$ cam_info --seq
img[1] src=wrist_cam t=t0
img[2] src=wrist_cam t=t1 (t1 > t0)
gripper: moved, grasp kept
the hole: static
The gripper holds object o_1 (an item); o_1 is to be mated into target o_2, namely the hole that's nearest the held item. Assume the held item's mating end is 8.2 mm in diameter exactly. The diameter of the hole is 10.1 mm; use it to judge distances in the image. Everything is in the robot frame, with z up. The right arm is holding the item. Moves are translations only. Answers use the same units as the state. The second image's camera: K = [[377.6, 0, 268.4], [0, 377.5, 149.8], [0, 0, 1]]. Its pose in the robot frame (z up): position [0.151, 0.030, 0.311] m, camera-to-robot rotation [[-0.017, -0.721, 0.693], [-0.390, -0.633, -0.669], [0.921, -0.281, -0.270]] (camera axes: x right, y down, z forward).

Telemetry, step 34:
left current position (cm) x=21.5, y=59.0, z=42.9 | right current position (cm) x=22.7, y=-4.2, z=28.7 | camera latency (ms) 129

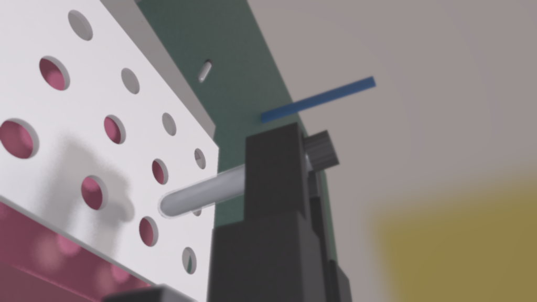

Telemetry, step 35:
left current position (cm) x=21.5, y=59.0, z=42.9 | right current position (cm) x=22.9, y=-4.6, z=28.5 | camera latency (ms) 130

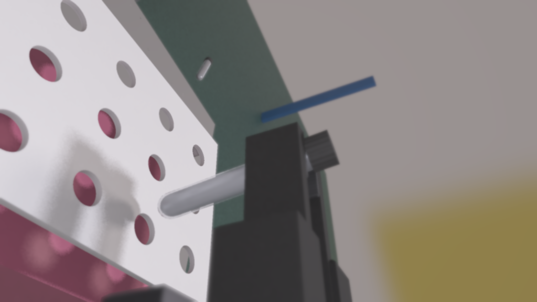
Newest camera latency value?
130 ms
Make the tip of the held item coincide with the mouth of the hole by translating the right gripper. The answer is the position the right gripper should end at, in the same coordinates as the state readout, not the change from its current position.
x=22.6, y=-5.0, z=27.7
